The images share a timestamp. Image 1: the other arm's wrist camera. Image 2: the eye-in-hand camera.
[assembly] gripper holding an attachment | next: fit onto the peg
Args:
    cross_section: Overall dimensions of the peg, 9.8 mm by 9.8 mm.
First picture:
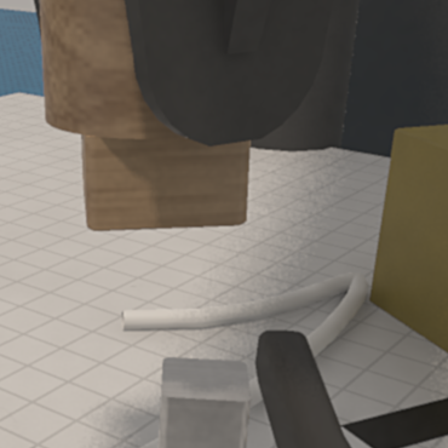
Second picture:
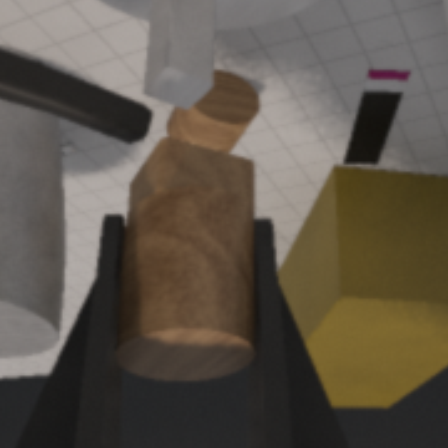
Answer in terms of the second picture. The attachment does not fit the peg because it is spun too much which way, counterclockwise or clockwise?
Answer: counterclockwise
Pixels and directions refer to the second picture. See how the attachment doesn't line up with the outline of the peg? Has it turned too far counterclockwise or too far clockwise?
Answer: counterclockwise
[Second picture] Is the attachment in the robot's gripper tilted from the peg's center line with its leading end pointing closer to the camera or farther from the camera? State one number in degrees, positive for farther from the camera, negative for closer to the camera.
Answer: +2
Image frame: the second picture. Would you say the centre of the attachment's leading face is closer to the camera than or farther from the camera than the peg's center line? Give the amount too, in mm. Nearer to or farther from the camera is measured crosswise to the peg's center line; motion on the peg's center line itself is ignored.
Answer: 5.3 mm closer
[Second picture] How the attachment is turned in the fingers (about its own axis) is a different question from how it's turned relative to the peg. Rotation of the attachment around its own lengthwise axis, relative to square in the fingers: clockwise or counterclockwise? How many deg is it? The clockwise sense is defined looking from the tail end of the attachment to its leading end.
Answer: 22 degrees clockwise
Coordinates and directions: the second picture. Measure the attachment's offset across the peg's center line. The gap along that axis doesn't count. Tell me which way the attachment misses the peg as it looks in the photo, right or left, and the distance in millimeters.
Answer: Right, 2.9 millimeters
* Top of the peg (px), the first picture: x=205, y=378
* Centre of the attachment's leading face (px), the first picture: x=159, y=204
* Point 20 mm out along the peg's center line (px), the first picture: x=218, y=209
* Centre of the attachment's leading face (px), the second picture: x=190, y=172
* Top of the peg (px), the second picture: x=177, y=89
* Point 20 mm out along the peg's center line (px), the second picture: x=171, y=186
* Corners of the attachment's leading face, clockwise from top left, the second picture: x=162, y=134, x=257, y=159, x=215, y=205, x=128, y=184
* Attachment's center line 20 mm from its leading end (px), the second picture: x=186, y=286
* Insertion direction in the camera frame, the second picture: [0.03, -0.88, 0.47]
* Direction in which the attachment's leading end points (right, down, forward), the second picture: [0.02, -0.86, 0.51]
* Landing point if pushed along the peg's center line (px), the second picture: x=195, y=71
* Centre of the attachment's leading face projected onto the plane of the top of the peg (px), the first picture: x=151, y=374
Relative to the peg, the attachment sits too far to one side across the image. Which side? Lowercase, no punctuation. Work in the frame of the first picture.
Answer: left
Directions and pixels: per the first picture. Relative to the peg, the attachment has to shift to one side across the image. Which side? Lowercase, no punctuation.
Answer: right
